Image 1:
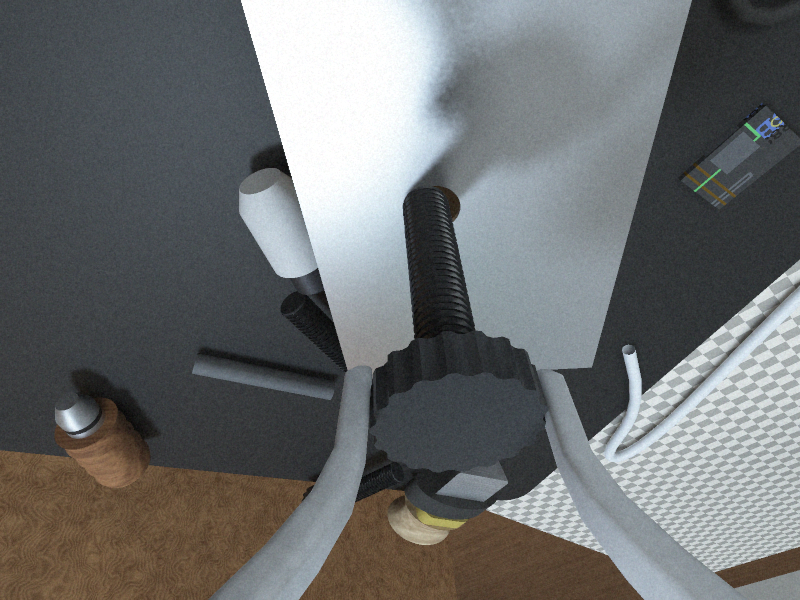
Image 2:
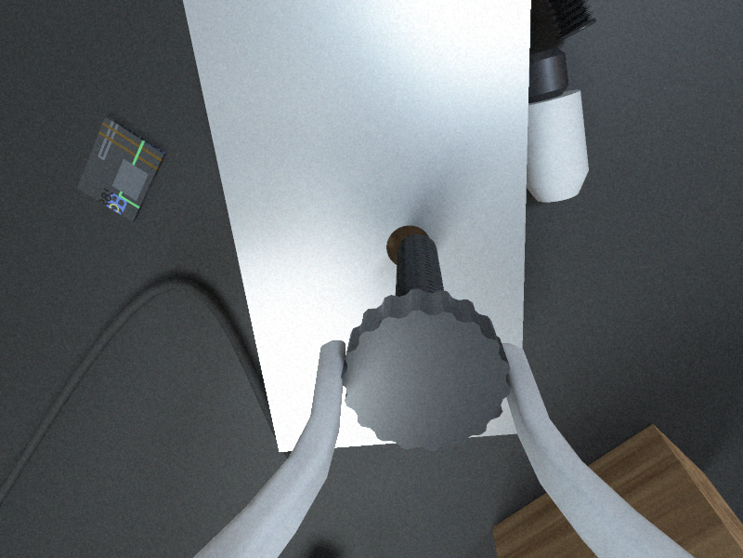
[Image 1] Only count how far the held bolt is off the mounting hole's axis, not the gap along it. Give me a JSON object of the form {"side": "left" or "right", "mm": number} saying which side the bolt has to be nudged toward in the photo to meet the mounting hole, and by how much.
{"side": "right", "mm": 2.3}
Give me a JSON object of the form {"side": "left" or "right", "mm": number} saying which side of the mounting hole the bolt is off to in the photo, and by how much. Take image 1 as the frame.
{"side": "left", "mm": 2.3}
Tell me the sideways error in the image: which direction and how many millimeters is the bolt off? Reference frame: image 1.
Left, 2.3 mm
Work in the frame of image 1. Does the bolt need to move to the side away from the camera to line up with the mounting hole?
Yes
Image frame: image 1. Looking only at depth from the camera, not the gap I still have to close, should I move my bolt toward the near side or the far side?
Toward the far side.
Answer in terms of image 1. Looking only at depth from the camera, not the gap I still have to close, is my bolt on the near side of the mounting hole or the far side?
It's on the near side.
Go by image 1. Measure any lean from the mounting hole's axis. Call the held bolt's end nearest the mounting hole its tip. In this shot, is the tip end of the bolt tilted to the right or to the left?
It's tilted to the left.
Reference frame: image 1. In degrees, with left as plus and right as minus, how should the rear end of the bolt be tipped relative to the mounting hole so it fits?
+4°
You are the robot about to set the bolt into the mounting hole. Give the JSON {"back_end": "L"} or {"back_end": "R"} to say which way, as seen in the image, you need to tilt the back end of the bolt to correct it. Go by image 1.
{"back_end": "L"}
